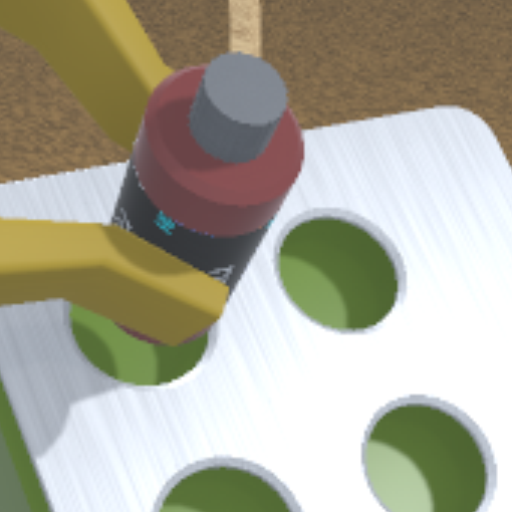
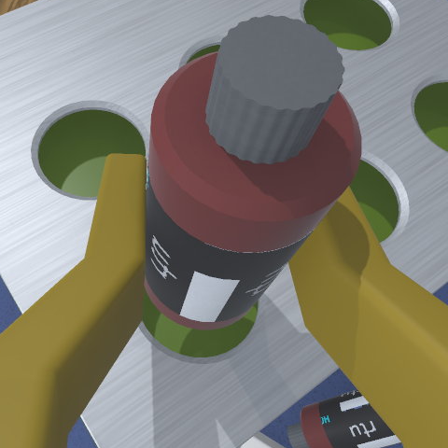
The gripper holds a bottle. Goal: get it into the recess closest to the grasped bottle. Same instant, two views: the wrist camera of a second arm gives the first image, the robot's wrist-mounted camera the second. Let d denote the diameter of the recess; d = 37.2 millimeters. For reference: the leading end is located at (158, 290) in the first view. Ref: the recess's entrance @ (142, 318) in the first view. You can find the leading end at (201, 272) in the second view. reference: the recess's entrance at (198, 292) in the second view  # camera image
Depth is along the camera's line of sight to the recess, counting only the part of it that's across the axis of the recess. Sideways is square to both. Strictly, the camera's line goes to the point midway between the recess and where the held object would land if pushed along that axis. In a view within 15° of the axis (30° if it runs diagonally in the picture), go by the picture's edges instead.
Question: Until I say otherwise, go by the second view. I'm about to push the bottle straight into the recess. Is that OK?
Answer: Yes. It's lined up and straight, so guide it straight in.
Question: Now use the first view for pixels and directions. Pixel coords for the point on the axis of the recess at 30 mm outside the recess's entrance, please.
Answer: (166, 262)
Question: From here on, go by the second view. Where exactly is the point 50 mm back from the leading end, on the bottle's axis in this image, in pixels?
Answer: (236, 177)
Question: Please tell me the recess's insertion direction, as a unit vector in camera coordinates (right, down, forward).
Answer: [-0.04, 0.45, 0.89]
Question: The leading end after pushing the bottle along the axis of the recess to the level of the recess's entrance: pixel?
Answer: (194, 289)
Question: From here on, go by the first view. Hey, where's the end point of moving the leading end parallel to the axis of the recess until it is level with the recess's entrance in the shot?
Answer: (147, 316)
